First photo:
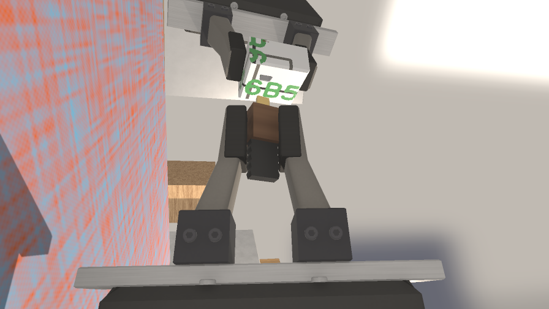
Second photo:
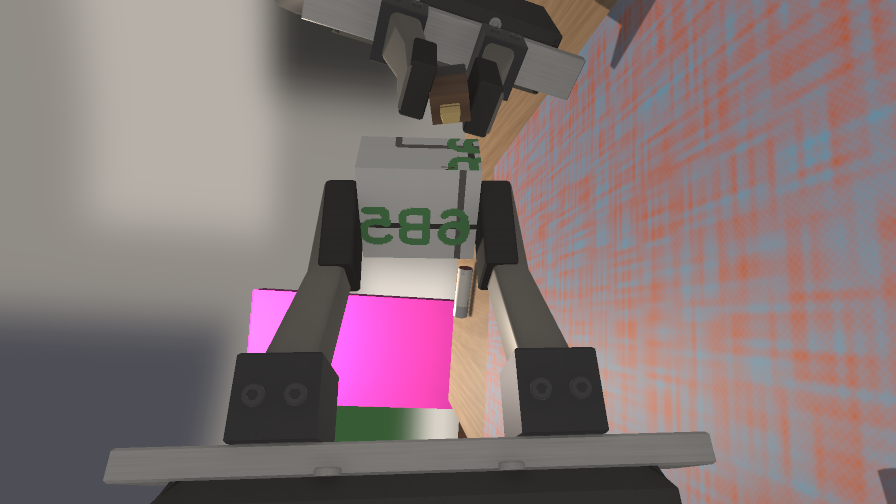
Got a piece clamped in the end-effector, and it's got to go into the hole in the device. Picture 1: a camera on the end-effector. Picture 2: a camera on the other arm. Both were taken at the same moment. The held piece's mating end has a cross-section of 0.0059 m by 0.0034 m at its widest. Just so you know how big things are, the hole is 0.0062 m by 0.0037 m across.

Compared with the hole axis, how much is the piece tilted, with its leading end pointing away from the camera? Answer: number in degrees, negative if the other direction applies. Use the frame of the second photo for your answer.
-2

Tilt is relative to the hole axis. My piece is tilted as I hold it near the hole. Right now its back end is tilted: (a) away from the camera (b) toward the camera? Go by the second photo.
a

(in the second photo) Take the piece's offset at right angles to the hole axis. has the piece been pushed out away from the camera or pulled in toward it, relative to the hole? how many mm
pulled in toward the camera, 5.5 mm

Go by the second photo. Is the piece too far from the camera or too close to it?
Too close to the camera, by 5.5 mm.

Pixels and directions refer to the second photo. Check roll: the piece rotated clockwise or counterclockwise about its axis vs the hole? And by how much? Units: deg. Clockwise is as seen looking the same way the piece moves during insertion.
Clockwise, 8°
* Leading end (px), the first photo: (262, 98)
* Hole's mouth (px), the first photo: (265, 78)
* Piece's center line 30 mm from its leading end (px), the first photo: (262, 159)
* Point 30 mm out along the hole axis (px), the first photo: (267, 129)
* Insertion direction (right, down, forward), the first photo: [-0.04, -0.88, 0.47]
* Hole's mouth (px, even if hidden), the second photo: (438, 167)
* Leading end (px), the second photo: (450, 118)
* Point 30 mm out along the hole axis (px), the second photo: (437, 116)
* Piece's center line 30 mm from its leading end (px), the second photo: (448, 80)
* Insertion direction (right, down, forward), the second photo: [0.02, 0.66, -0.75]
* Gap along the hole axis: 17.6 mm
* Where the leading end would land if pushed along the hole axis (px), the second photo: (452, 149)
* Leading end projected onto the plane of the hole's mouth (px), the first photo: (261, 68)

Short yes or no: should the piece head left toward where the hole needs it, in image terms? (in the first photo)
No
